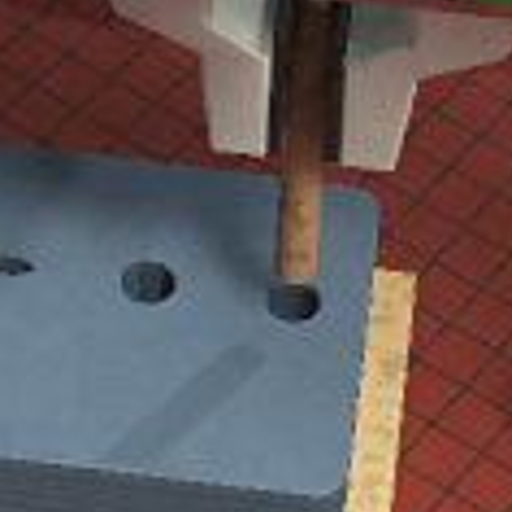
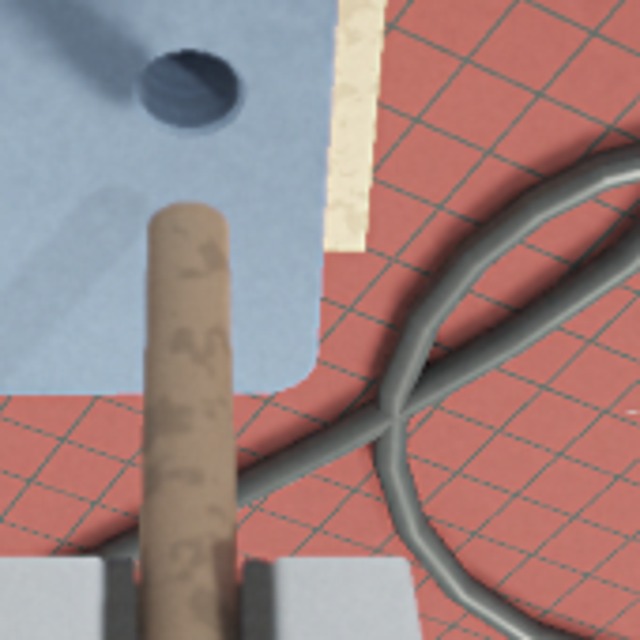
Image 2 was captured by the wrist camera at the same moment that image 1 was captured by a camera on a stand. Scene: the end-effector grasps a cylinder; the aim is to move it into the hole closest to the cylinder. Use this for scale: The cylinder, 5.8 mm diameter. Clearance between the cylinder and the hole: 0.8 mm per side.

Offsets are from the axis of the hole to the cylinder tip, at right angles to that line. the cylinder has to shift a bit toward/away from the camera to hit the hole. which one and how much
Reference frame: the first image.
away, 3.7 mm
